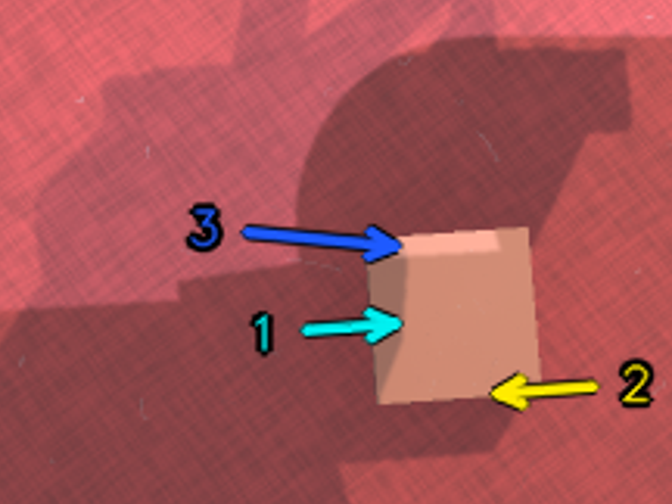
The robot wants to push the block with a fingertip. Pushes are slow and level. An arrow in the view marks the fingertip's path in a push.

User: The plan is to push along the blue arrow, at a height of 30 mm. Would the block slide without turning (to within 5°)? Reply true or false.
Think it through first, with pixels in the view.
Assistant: The push goes from (247, 232) to (394, 246).
In the view, it goes mostly right.
The center of mass is at (449, 319).
The push's line passes above the center of mass.
Pushing right, above the center of mass, turns it clockwise.
Answer: false
